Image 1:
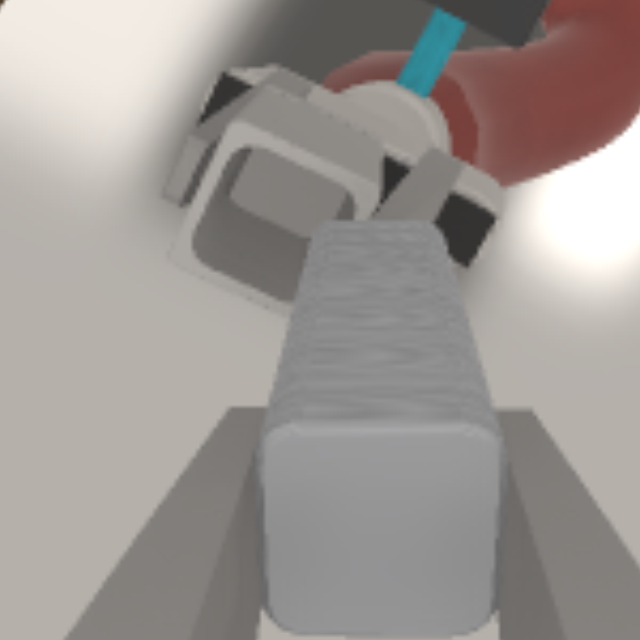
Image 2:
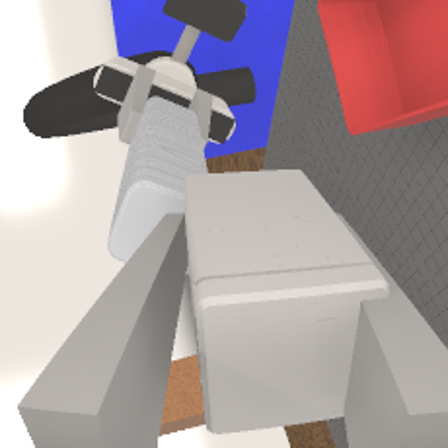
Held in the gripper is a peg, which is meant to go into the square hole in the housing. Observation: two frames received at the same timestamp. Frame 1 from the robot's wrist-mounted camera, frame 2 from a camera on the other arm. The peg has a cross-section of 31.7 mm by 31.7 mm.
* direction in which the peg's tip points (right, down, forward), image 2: [0.16, 0.48, -0.86]
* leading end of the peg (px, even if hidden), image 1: [377, 283]
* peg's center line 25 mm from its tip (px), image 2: [161, 202]
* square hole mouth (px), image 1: [272, 225]
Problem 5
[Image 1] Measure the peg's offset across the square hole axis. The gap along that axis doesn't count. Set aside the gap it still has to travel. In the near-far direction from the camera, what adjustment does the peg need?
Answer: Move it nearer the camera.
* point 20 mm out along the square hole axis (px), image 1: [263, 248]
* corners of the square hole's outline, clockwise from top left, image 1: [239, 135], [365, 196], [304, 312], [183, 255]
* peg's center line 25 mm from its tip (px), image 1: [378, 312]
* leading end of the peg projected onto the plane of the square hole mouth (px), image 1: [377, 281]
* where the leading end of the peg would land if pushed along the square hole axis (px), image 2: [160, 236]
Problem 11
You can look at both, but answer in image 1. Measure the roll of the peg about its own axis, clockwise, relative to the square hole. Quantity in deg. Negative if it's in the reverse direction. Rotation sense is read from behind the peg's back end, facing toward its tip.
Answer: -26.5
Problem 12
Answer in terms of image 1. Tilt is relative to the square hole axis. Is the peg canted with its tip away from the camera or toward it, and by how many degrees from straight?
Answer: Tip away from the camera, 2.9°
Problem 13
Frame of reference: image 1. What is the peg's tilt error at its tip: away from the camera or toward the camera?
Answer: The tip is off by 2.9° away from the camera.
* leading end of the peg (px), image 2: [160, 234]
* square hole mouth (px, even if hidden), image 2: [244, 227]
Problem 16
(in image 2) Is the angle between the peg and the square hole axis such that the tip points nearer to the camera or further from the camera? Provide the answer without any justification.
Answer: further
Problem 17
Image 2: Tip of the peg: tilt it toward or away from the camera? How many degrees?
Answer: Toward, 2.8°
